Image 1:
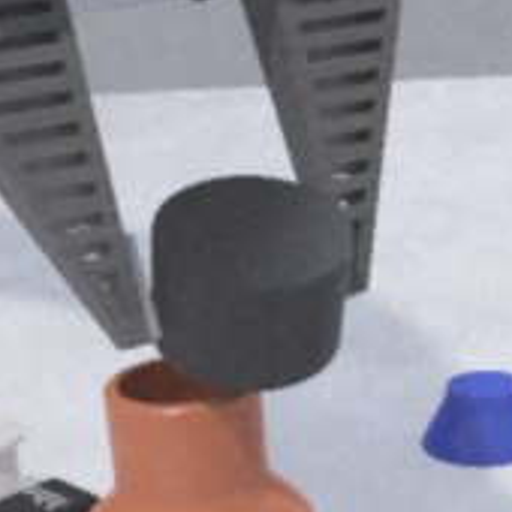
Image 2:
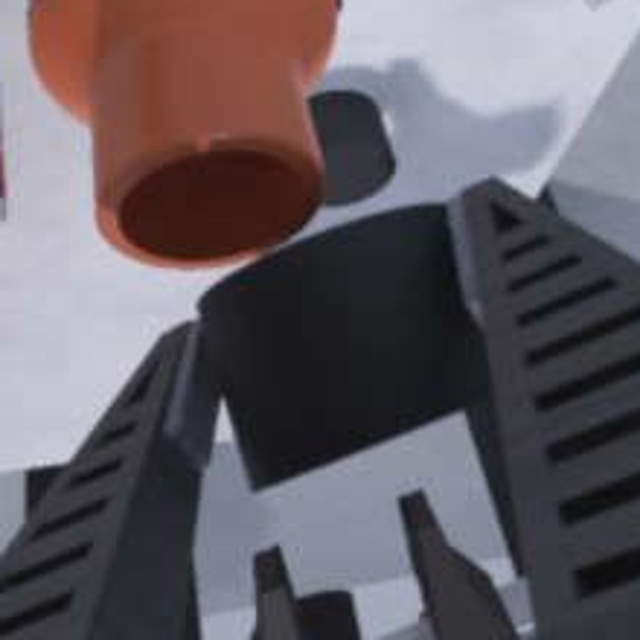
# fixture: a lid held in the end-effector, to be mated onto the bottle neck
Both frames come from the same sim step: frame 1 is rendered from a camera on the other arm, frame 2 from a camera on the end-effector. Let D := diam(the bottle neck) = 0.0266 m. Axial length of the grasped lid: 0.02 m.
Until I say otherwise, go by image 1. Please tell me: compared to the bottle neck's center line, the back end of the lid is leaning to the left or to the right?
Right

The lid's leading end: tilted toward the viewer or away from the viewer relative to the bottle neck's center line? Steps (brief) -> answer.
If it were straight, the lid would be seen about 71° from end-on
It's seen about 52° from end-on
Its back end leans 71 - 52 = 19° toward the viewer, so its leading end points away from the viewer
=> Away

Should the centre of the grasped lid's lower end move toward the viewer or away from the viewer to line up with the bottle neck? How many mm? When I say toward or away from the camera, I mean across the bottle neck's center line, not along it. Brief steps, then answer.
Image 1: leading end at (246, 331), bottle neck at (181, 379)
Image 2: leading end at (328, 257), bottle neck at (214, 209)
Let g be the gap along the axis, d the offset away from image 1's camera, and s the offset to the right in image 1
s ≈ 11.4 mm
In image 1 it looks 6.6 mm out along the axis: 0.94 g + 0.35 d - 0.01 s = 6.6
In image 2 it looks 7.5 mm out along the axis: 0.83 g - 0.56 d - 0.07 s = 7.5
Solving: g = 8.2 mm, d = -2.7 mm
=> Away, 2.7 mm
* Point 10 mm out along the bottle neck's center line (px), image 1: (174, 322)
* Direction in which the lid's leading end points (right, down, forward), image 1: [-0.03, 0.72, 0.70]
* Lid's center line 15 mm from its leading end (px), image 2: (376, 391)
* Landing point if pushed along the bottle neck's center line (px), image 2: (314, 198)
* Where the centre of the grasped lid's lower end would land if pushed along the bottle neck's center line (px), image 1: (250, 378)
